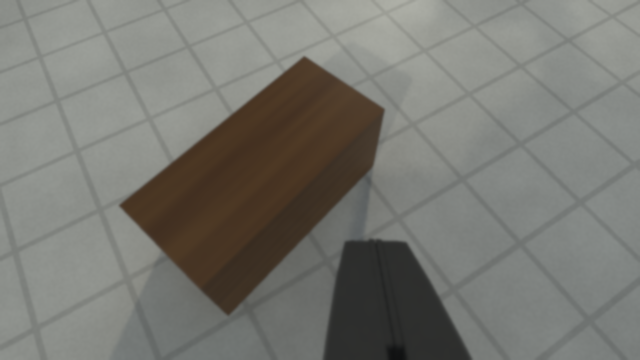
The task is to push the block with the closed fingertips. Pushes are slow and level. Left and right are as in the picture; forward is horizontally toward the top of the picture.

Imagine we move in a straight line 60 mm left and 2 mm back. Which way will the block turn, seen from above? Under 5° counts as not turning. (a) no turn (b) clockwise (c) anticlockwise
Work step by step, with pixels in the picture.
The push goes from [374, 250] to [129, 257].
In the picture, it goes mostly left.
The center of mass is at [267, 182]. Projected to the push's height, it's at [266, 178].
The push's line passes below the center of mass.
Pushing left, below the center of mass, turns it clockwise.
Answer: b
